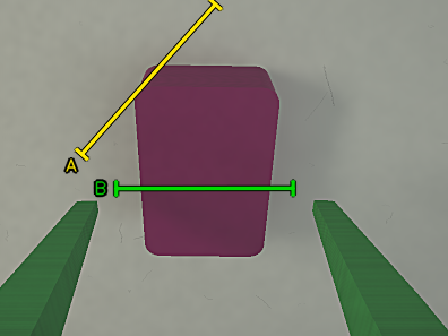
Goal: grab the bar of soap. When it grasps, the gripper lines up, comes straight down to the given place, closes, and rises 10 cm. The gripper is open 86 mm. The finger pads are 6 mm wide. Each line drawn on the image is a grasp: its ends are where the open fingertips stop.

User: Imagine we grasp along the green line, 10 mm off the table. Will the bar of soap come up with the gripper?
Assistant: Yes.
